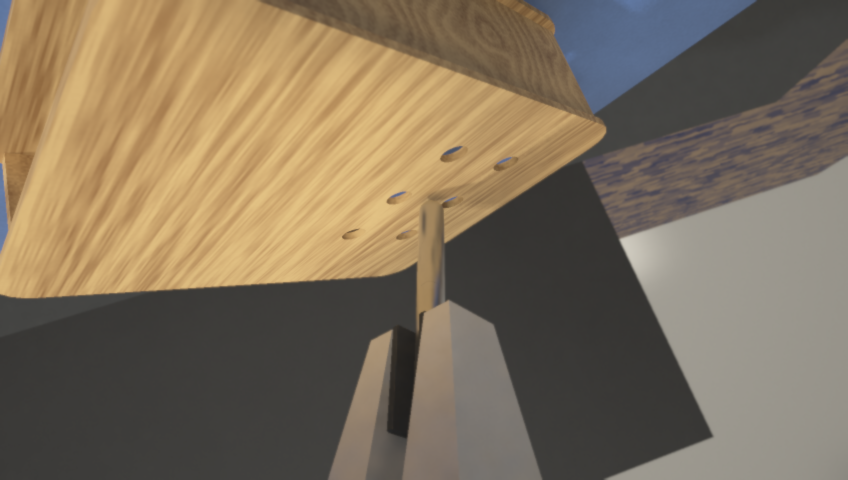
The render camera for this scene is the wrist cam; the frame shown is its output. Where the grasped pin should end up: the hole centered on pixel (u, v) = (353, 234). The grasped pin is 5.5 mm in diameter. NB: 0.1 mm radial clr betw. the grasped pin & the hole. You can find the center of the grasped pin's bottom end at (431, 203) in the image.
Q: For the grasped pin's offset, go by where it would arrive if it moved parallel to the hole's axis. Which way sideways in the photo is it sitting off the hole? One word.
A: right
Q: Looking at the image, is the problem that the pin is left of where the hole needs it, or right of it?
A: It's right of it.
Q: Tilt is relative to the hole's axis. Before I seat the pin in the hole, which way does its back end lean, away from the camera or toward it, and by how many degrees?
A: Toward the camera, by 21 degrees.
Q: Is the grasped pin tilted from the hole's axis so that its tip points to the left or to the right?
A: right
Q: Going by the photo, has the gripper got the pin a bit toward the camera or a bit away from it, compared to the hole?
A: A bit toward the camera, 7 mm.
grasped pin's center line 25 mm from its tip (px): (430, 301)
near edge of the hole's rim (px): (351, 230)
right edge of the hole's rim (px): (365, 230)
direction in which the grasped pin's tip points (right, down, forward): [0.01, -0.79, 0.61]
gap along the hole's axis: 2 mm
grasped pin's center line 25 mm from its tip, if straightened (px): (470, 309)
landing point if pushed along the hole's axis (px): (429, 196)
